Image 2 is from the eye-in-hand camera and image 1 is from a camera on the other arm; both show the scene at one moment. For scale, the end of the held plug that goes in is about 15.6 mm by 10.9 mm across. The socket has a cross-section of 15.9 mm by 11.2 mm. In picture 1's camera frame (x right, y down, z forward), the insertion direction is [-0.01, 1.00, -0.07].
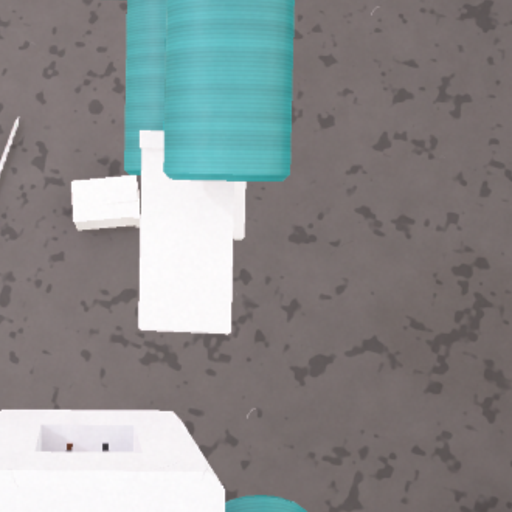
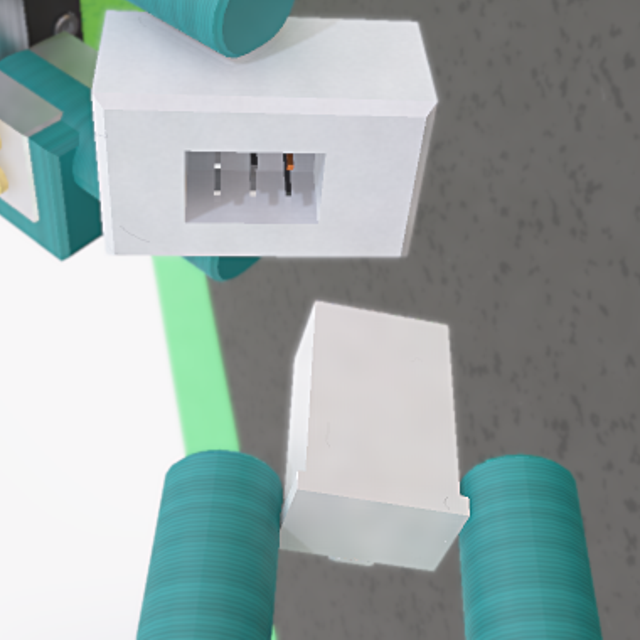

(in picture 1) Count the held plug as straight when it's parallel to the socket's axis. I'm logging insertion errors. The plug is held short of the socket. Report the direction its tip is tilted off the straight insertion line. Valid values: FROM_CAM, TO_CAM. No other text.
FROM_CAM
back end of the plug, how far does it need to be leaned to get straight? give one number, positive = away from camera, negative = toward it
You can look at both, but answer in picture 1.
+6°
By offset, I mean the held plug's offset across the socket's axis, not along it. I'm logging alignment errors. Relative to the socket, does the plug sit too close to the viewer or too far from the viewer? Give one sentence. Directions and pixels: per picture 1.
It sits too far from the viewer.
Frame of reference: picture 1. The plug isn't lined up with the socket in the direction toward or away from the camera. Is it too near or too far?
Too far
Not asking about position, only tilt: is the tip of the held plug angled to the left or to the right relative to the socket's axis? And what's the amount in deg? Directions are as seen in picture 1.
left, 1°
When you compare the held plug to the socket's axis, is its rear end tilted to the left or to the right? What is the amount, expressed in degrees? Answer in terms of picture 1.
right, 1°
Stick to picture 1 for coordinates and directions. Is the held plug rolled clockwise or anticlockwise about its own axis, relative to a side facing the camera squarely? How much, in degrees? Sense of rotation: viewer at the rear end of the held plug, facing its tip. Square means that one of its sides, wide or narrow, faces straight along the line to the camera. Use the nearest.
clockwise, 2°
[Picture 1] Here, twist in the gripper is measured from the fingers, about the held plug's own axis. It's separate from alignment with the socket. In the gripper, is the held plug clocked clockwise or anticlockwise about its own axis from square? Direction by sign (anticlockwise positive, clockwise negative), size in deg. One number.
-14
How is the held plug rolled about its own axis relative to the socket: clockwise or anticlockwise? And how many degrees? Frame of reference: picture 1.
clockwise, 9°
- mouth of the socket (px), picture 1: (87, 437)
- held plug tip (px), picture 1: (186, 321)
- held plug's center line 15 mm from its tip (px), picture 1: (189, 204)
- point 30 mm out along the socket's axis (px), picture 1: (89, 170)
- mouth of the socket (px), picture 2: (253, 189)
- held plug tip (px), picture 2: (369, 340)
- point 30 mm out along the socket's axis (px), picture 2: (258, 405)
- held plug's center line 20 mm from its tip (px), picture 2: (369, 496)
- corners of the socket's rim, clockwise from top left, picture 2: (184, 151), (325, 153), (318, 224), (184, 223)
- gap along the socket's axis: 12.1 mm
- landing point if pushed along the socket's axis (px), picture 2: (360, 265)
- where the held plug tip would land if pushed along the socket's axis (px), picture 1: (187, 417)
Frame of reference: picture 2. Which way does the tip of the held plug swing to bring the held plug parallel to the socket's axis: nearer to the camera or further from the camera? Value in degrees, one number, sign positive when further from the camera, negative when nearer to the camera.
0
